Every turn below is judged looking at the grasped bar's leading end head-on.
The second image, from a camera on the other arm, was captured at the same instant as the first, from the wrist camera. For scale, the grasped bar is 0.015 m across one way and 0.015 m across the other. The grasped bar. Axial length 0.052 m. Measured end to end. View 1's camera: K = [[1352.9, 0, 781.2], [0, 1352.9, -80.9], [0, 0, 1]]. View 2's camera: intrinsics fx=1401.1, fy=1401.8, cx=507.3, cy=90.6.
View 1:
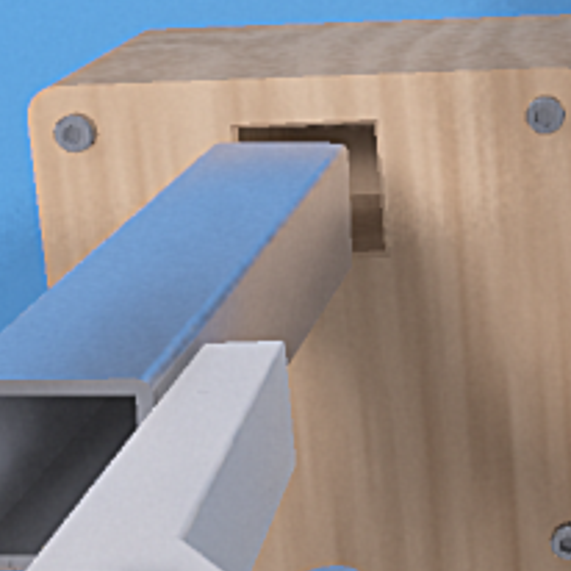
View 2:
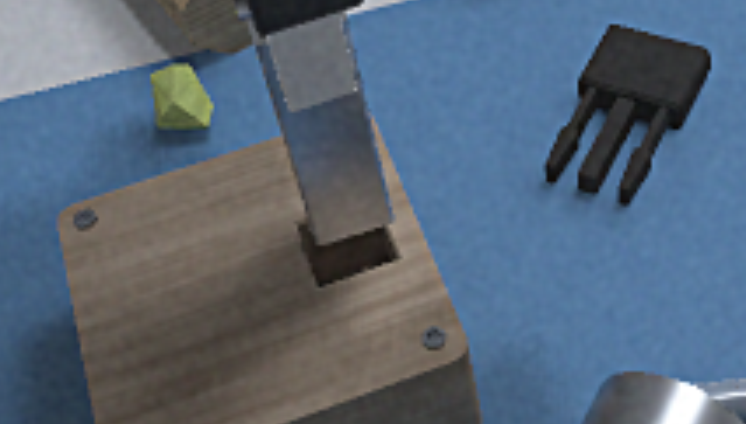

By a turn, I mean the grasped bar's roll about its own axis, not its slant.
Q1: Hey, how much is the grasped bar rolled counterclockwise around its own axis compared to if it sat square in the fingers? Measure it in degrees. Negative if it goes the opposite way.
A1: +2
